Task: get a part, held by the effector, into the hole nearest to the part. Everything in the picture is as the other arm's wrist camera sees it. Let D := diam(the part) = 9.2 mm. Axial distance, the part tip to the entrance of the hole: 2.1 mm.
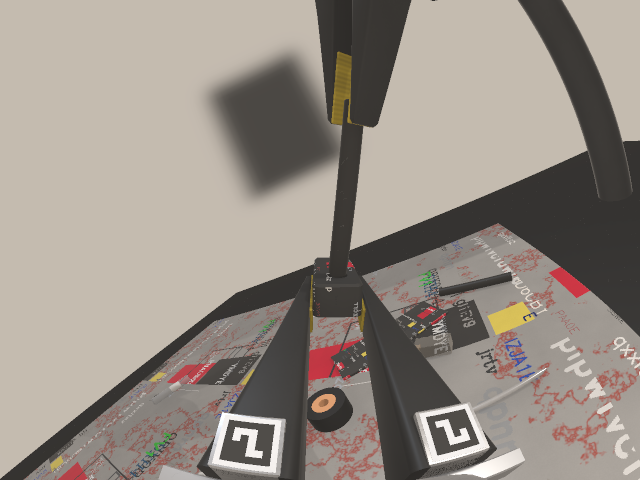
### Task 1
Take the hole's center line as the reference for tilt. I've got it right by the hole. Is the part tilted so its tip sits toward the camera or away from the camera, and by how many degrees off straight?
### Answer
Tip away from the camera, 11.4°
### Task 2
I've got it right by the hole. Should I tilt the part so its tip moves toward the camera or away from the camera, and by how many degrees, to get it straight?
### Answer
Tip toward the camera, 11.4°
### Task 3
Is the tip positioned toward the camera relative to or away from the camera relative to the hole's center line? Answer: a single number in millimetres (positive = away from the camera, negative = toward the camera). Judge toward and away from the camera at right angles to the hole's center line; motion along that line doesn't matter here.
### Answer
-2.3
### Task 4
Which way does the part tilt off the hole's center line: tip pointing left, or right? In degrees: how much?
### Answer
5.4° left
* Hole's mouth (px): [337, 275]
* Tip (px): [337, 272]
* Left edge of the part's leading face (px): [328, 271]
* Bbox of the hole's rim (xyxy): [328, 272, 347, 277]
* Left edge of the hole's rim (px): [328, 275]
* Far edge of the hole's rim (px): [337, 272]
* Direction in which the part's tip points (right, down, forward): [-0.08, 0.94, 0.34]
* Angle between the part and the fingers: 0.0°
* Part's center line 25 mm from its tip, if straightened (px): [337, 221]
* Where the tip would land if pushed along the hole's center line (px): [337, 276]
